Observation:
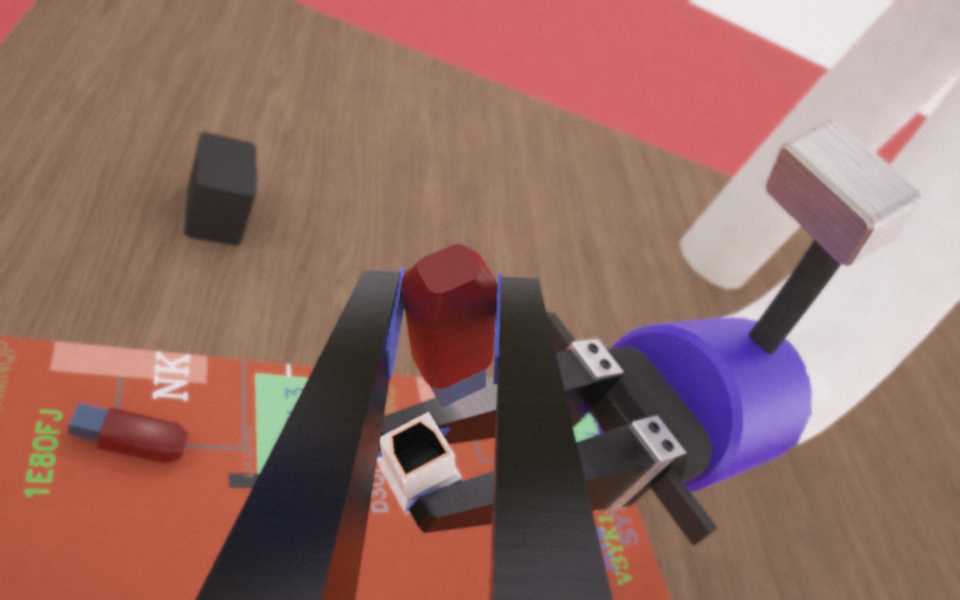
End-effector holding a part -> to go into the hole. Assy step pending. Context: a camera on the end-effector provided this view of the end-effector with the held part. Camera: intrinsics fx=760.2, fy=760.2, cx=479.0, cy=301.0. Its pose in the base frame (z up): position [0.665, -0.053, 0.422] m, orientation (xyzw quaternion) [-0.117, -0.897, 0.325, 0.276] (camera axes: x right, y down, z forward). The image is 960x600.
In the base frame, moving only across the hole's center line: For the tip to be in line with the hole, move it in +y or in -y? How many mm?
+y, 2 mm

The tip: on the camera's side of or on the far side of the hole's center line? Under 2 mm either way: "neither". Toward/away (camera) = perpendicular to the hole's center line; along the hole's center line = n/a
far side

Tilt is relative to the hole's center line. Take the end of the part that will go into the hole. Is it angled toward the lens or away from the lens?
Away from the lens

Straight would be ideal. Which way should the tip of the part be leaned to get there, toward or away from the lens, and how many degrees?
Toward the lens, 2.3°

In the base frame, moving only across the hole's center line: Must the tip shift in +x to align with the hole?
yes

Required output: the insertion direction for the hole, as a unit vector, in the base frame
[-0.45, -0.02, -0.89]

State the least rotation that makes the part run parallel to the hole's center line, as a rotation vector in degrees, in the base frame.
[2, -1, -1]

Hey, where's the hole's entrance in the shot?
(416, 446)

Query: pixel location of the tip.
(453, 379)

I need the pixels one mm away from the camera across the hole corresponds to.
3.4

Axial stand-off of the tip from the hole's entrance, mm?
27 mm

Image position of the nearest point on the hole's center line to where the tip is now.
(410, 404)

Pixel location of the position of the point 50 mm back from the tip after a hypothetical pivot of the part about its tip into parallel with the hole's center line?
(450, 261)

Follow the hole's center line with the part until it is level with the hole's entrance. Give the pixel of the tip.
(454, 422)
